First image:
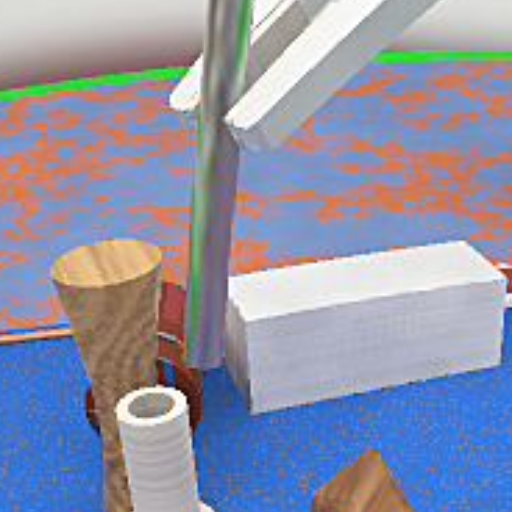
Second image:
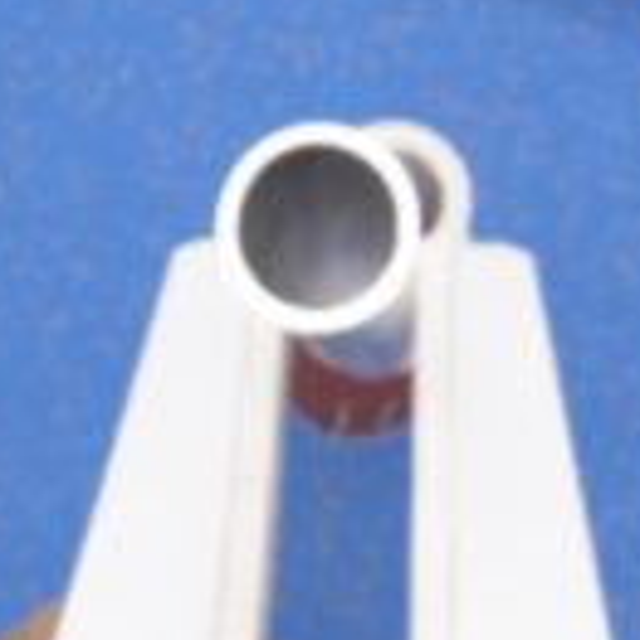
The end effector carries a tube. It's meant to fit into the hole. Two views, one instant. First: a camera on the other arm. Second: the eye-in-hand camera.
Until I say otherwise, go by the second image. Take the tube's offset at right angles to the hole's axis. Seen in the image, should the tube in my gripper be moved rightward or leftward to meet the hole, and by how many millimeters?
Rightward, 2.5 mm
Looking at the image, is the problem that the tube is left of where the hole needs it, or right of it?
It's left of it.
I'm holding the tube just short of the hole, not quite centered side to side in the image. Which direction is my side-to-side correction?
Rightward.
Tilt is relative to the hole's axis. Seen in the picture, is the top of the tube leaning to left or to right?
left
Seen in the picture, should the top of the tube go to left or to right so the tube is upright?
right
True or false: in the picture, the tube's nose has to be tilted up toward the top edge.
False
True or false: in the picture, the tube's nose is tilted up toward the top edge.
True
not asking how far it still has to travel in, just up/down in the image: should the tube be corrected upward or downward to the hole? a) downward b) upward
b
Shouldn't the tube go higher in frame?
Yes
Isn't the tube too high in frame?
No
